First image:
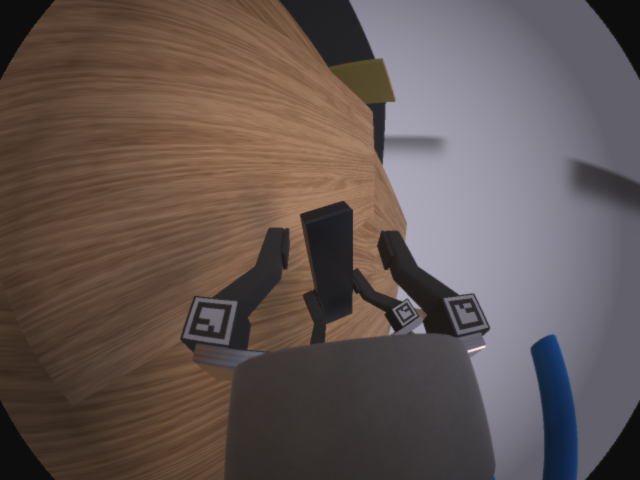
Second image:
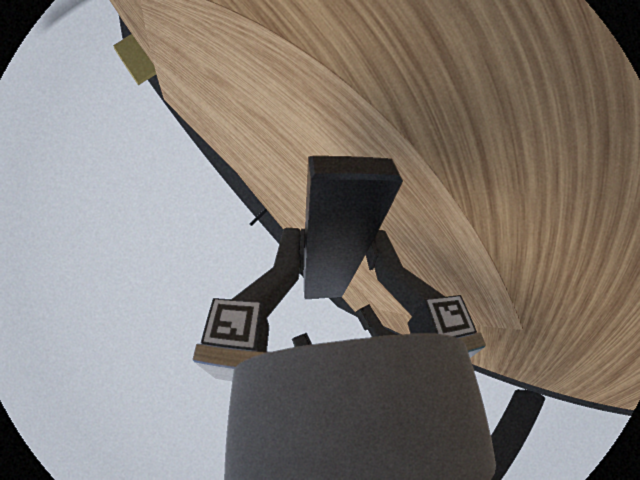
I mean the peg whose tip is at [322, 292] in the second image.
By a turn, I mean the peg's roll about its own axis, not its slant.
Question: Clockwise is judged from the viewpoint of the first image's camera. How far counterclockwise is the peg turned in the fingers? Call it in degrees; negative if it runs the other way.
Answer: -5
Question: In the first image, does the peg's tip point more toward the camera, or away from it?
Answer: Toward
